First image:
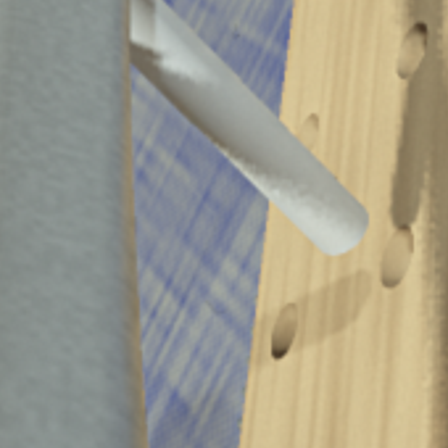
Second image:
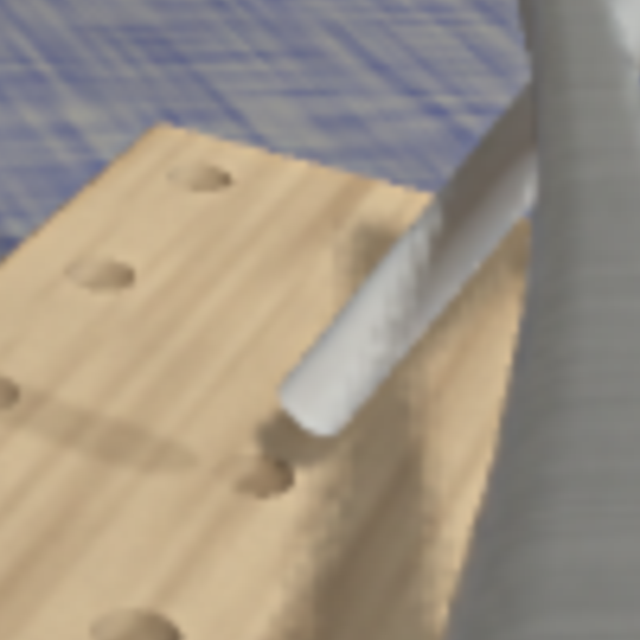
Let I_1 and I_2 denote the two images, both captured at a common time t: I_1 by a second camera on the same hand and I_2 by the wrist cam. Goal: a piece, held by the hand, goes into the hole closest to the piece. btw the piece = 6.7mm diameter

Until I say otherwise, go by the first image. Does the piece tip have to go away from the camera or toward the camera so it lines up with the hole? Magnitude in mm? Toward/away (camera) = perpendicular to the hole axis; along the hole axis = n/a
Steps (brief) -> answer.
The first image: tip at (342, 228), hole at (396, 257)
The second image: tip at (308, 408), hole at (255, 475)
Let g be the gap along the axis, d the offset away from the first image's camera, and s the offset downward in the first image
s ≈ -1.0 mm
In the first image it looks 6.4 mm out along the axis: 0.9 g + 0.43 d = 6.4
In the second image it looks 3.9 mm across the axis (right is positive): -0.7 d - 0.71 s = 3.9
Solving: g = 9.3 mm, d = -4.6 mm
=> away, 4.6 mm

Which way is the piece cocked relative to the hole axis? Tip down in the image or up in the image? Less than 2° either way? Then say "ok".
down

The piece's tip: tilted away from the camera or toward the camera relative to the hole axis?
away

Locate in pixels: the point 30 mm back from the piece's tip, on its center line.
(179, 64)

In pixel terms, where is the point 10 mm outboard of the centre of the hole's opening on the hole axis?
(318, 229)

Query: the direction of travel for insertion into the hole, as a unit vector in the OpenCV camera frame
[0.92, 0.34, 0.21]

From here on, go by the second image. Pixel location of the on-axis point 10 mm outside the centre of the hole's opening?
(267, 380)

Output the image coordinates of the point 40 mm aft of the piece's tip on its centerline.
(590, 69)

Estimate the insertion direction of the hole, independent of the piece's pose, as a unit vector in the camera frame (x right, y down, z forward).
[-0.14, 0.91, 0.40]

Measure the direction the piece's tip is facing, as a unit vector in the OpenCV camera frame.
[-0.59, 0.74, 0.34]

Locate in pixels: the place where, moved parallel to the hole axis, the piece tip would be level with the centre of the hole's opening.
(296, 495)

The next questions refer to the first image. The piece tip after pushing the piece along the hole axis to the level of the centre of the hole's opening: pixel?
(416, 254)

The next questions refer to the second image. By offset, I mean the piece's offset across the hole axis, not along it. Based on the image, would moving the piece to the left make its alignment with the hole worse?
No
